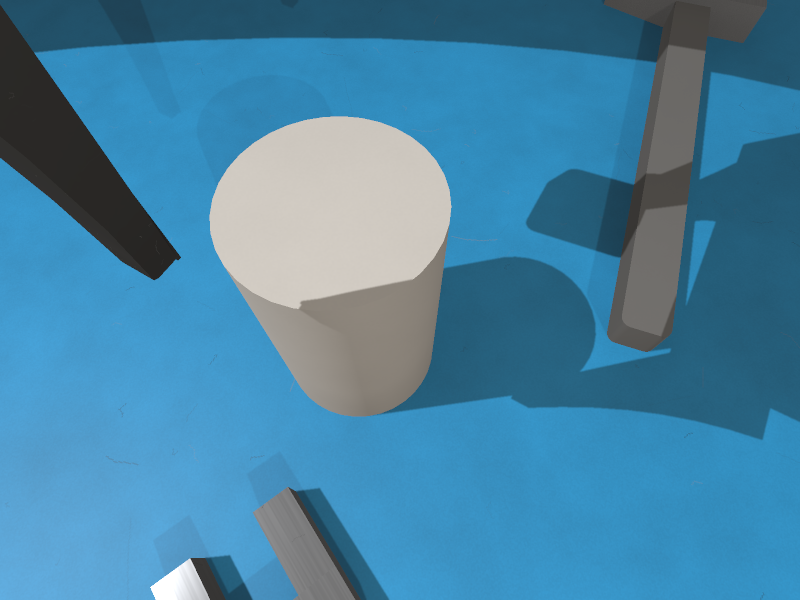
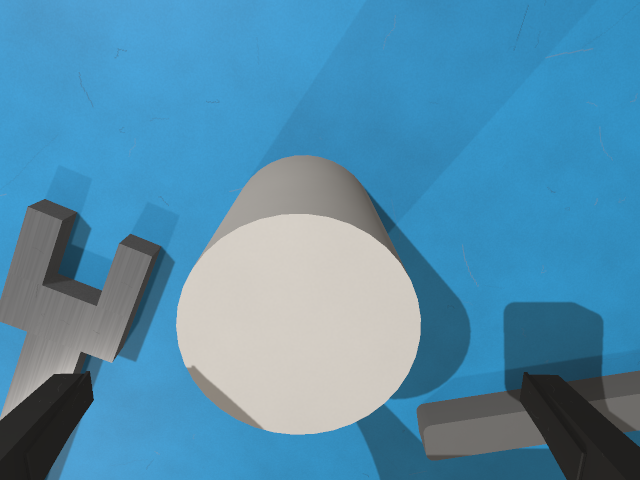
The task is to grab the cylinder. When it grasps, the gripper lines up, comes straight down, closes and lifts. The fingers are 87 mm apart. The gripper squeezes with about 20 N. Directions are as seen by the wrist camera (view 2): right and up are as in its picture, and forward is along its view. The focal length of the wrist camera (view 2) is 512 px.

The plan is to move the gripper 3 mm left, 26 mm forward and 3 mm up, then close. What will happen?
The fingers miss it, and close on air.

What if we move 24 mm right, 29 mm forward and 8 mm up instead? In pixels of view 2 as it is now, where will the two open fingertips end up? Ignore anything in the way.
[234, 320] and [569, 322]

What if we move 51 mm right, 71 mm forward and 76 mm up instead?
[333, 103] and [587, 106]
